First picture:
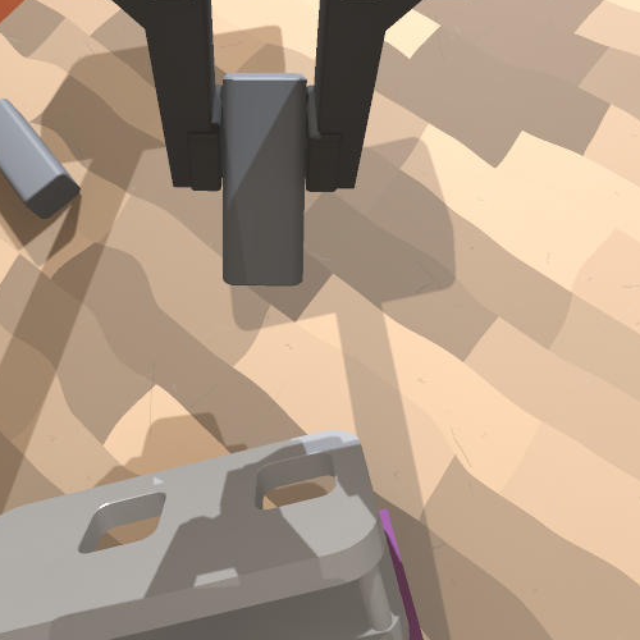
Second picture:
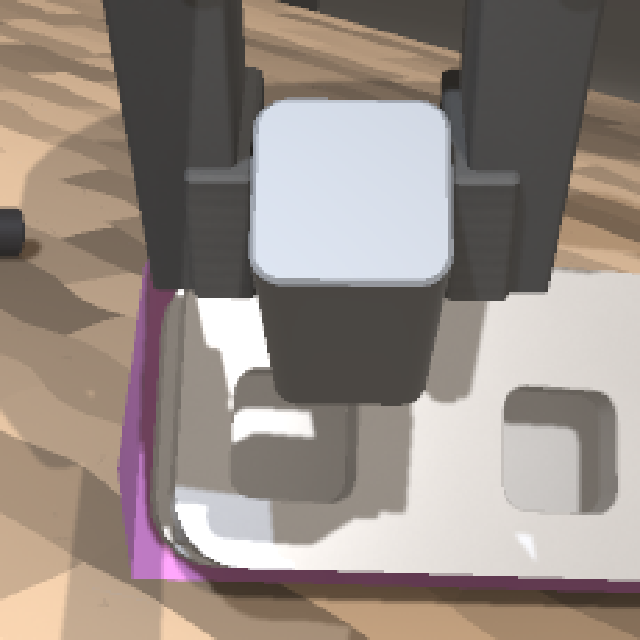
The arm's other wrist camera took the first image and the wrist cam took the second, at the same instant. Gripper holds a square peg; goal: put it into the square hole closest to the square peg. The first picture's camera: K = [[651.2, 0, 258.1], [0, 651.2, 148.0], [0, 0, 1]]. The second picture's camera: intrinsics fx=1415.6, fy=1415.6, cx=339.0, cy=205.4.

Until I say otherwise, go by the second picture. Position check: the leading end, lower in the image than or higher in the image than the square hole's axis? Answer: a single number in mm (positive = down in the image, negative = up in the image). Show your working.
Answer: Leading end at [350, 332], square hole at [295, 434]
Gap along the axis ≈ 54.9 mm
Pushed straight in, it lands at [256, 382]
Its miss has a component of 50.9 px up in the image
Scale that way ≈ 6.38 px/mm
Offset = 50.9 / 6.38 = 8.0 mm
Answer: -8.0
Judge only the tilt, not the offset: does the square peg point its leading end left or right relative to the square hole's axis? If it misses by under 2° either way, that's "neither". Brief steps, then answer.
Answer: Leading end at [350, 332]
30 mm back along its center line: [351, 249]
If it were straight, that would be at [429, 289]
The difference has a component of 74.7 px left
At about 9.43 px/mm, that's 74.7 / 9.43 = 7.9 mm
Its rear end leans asin(7.9 / 30) = 15° that way, so its leading end points right
Answer: Right
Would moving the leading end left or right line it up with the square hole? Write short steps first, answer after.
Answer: Leading end at [350, 332], square hole at [295, 434]
Gap along the axis ≈ 54.9 mm
Pushed straight in, it lands at [256, 382]
Its miss has a component of 39.8 px left
Scale that way ≈ 6.2 px/mm
Offset = 39.8 / 6.2 = 6.4 mm
Answer: Right
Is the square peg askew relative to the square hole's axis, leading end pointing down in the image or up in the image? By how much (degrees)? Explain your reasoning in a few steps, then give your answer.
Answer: Leading end at [350, 332]
30 mm back along its center line: [351, 249]
If it were straight, that would be at [429, 289]
The difference has a component of 38.1 px up in the image
At about 9.67 px/mm, that's 38.1 / 9.67 = 3.9 mm
Its rear end leans asin(3.9 / 30) = 7° that way, so its leading end points down in the image
Answer: Down, 7°
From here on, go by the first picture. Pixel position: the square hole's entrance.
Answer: [294, 478]
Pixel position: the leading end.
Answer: [262, 271]
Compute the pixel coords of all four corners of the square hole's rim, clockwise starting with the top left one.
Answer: [257, 466], [329, 448], [336, 492], [254, 512]
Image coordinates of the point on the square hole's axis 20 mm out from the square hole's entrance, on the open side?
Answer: [273, 403]
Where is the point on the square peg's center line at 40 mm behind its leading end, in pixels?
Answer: [264, 104]
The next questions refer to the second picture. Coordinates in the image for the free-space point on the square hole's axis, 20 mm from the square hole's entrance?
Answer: [328, 424]
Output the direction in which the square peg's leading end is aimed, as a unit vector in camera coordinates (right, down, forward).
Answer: [0.00, 0.36, 0.93]
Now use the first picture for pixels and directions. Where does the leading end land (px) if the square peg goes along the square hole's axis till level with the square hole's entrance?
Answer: [321, 489]
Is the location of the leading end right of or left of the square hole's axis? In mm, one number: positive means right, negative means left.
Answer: 5.8
